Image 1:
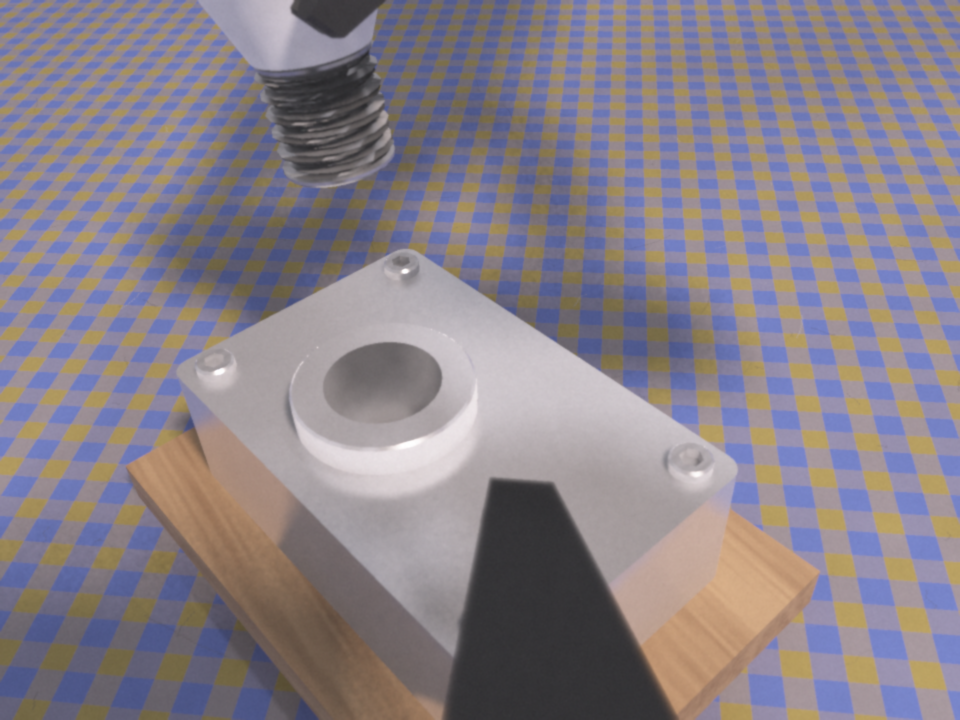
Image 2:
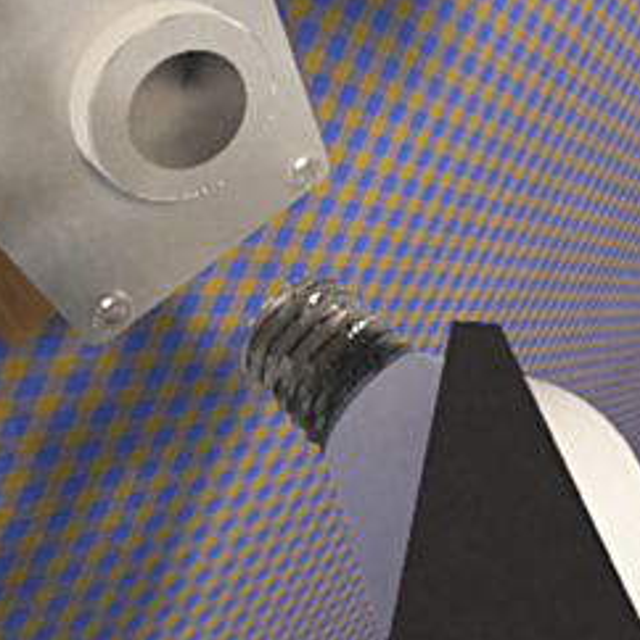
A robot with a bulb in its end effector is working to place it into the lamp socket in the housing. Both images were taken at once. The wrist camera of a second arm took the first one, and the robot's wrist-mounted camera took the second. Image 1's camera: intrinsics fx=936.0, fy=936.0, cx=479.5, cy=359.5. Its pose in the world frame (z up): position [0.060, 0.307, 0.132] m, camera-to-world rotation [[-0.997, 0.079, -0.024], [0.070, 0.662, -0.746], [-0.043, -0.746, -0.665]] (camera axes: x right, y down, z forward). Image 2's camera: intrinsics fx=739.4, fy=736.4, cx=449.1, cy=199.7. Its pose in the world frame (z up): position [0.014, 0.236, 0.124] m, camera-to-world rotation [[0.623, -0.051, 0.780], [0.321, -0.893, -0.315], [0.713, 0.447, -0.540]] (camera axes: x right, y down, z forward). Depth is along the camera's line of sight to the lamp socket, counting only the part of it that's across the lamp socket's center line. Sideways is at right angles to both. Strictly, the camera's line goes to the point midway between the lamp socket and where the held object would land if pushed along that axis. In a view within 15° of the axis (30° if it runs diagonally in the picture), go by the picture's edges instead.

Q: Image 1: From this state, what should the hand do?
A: Tilt the bulb's rear end 5 degrees to the right and 7 degrees toward the viewer, pivoting on its leading end. Shift the bulb 1.1 mm to the right and 19.1 mm toward the viewer. Then guide it straight in.

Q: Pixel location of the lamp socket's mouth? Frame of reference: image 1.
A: [382, 380]

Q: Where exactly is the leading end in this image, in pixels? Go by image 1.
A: [340, 163]

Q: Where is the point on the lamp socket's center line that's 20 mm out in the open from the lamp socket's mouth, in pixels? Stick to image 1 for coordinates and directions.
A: [366, 272]

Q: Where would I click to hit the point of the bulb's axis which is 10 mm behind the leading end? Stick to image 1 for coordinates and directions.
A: [323, 97]

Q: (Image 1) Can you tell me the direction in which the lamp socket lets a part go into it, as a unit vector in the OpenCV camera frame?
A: [0.04, 0.75, 0.67]

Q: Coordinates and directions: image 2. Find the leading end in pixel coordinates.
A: [288, 323]

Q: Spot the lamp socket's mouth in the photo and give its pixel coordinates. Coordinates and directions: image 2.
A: [190, 111]

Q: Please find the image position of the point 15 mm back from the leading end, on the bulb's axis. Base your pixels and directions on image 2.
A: [367, 397]

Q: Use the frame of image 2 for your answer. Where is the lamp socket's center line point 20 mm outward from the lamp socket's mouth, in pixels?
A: [275, 173]

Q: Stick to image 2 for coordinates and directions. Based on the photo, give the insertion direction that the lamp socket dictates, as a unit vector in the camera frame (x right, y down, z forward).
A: [-0.71, -0.45, 0.54]

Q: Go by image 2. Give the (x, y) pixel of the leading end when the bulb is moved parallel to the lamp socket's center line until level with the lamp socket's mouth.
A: [184, 229]

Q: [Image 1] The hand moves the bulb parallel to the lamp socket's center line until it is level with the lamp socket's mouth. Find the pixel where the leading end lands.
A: [363, 304]
